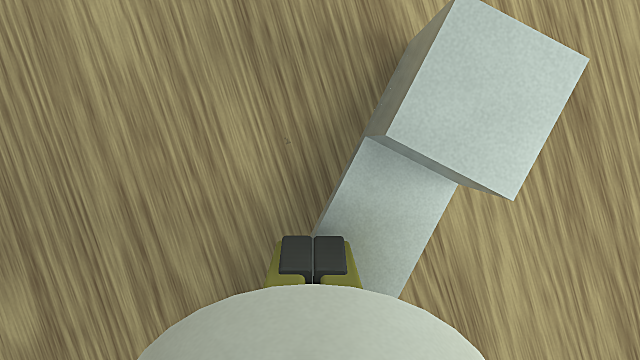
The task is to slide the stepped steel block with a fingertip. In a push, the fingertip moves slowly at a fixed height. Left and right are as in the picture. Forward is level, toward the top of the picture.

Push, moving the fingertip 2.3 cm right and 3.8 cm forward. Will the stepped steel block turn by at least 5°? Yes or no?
Yes

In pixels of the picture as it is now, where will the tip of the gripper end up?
[406, 125]

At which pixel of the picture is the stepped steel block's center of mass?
[413, 166]

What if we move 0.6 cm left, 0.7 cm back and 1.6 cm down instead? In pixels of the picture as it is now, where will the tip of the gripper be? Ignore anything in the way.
[289, 294]
